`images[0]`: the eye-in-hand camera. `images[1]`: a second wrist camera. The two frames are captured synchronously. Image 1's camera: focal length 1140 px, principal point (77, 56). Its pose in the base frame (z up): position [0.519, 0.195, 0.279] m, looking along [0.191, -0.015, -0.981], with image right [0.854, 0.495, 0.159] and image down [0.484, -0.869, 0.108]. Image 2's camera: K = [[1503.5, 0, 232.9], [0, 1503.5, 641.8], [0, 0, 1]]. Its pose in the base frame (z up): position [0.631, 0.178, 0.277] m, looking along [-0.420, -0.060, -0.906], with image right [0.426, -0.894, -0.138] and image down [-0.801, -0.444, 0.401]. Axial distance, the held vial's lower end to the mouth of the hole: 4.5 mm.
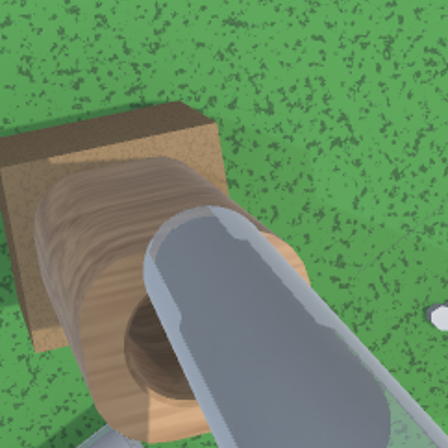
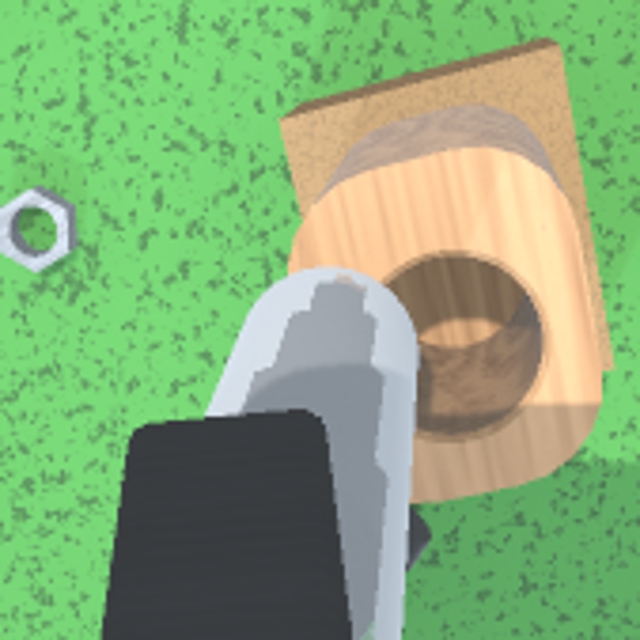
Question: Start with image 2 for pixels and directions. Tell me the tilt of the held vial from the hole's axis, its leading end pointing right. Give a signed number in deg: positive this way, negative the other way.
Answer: -1
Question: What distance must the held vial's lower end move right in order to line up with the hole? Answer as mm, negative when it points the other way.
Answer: 14.3
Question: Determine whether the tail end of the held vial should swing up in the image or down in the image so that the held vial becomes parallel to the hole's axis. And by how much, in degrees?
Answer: Up, 4 deg
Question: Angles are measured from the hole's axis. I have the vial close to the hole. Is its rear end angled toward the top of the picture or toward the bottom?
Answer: Bottom
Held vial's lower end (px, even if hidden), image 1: (205, 266)
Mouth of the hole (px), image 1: (191, 341)
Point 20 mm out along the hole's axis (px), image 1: (224, 387)
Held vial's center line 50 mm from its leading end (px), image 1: (287, 390)
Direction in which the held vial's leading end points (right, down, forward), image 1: [-0.09, -0.12, 0.99]
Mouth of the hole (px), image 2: (451, 349)
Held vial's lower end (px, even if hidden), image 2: (328, 353)
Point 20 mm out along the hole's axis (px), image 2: (450, 390)
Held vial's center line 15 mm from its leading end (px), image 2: (318, 394)
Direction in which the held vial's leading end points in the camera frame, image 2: [0.13, -0.47, 0.88]
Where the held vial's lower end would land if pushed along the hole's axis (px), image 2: (331, 345)
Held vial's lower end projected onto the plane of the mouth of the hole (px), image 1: (198, 259)
